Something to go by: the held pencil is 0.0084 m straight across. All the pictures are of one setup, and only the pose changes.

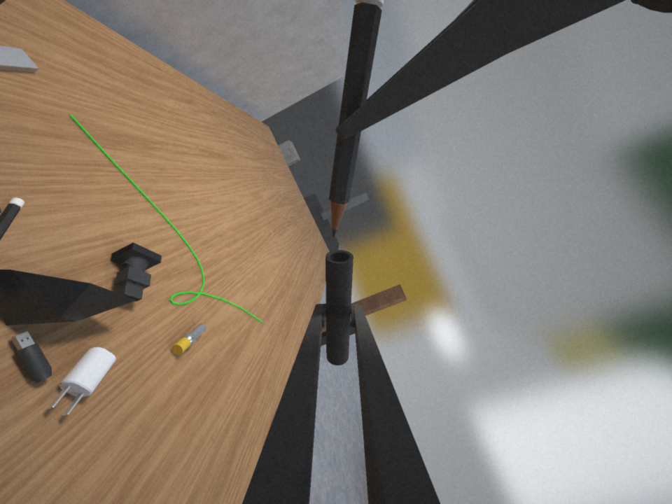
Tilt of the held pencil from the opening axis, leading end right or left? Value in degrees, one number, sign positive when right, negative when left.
-7
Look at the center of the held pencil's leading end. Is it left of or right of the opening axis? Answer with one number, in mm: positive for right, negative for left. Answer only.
-2.9
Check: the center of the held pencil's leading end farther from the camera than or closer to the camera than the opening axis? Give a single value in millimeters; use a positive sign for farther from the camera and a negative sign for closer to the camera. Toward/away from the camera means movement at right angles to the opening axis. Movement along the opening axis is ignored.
-3.0
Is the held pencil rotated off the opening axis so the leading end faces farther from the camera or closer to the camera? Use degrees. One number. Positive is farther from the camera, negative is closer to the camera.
1
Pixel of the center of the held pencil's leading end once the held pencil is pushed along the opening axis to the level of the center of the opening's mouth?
[333, 259]

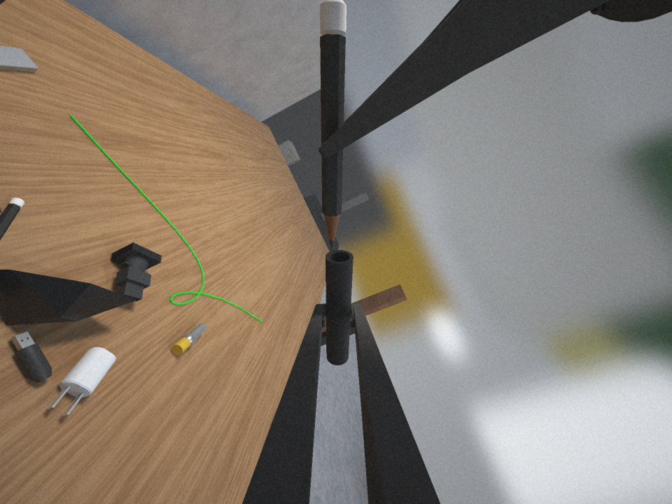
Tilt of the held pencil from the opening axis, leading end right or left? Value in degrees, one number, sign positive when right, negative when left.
0
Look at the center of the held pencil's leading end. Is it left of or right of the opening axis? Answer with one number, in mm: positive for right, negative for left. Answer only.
-3.7
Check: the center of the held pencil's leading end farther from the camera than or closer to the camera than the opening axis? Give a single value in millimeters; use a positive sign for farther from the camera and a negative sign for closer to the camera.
0.0
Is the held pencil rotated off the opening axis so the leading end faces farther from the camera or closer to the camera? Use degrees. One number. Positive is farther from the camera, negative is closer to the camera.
0
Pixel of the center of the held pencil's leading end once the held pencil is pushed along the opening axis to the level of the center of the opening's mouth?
[331, 256]

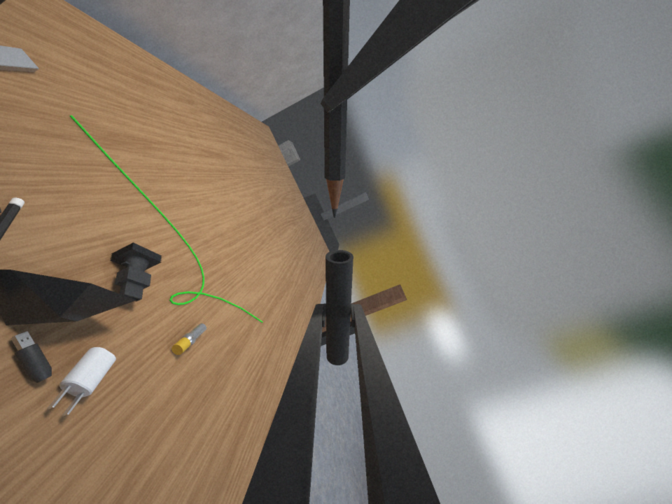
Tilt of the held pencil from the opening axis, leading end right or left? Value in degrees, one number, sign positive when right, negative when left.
0
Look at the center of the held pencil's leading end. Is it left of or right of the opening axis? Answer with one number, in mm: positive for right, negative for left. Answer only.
-2.5
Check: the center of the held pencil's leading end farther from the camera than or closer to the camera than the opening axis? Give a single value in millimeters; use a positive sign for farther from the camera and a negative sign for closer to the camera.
-0.1
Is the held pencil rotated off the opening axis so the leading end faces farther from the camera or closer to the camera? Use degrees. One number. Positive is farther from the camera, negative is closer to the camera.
0
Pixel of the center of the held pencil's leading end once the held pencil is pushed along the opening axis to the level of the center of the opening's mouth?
[334, 256]

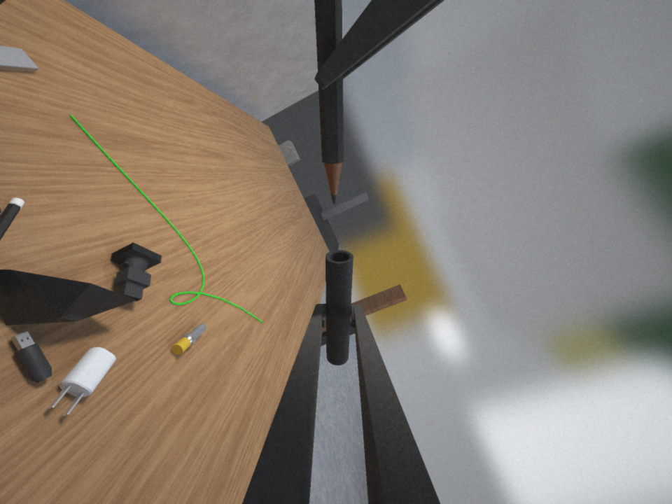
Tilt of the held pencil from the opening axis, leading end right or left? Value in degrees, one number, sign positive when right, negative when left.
2
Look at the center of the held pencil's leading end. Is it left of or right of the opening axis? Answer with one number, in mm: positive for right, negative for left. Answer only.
-2.6
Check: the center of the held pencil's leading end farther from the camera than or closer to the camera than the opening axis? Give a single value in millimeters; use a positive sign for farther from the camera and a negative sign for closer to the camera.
-2.5
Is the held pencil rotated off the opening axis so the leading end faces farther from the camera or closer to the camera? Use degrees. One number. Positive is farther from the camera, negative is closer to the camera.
0
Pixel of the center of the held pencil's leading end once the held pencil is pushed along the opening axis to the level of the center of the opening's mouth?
[333, 258]

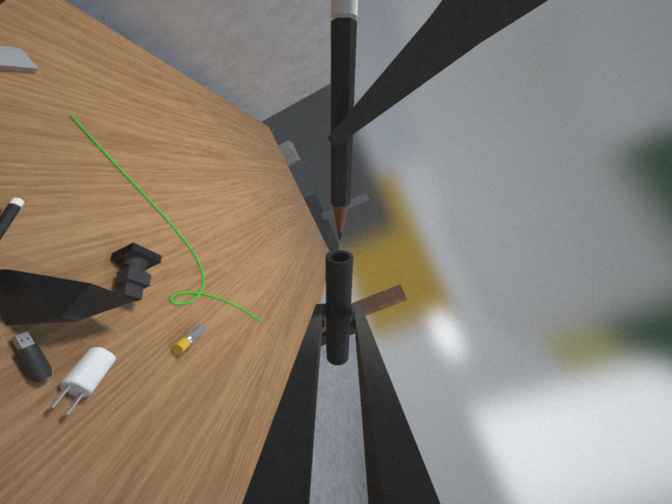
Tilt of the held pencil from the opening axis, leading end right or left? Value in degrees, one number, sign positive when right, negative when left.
0
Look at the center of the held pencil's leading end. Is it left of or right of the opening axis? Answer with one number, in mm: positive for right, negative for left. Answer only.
0.0
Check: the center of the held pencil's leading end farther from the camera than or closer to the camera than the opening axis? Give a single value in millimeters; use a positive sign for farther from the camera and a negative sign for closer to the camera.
0.0
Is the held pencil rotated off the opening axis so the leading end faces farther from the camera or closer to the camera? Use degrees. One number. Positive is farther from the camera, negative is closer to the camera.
0
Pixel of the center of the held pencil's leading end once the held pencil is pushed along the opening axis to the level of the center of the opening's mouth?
[339, 256]

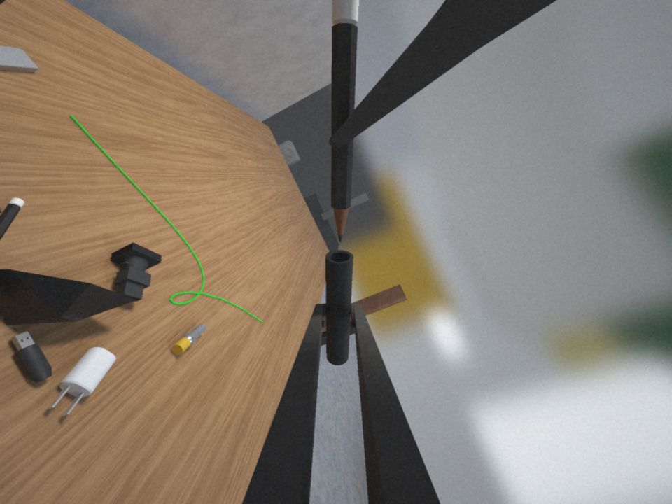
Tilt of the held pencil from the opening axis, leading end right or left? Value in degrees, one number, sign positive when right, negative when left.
0
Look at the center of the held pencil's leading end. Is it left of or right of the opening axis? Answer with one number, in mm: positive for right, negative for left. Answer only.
0.2
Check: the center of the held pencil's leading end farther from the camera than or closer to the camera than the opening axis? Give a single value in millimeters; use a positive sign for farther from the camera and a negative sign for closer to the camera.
0.2
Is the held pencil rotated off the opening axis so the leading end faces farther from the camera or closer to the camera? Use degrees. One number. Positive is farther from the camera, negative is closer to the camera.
0
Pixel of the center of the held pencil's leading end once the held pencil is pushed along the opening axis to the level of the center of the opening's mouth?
[339, 256]
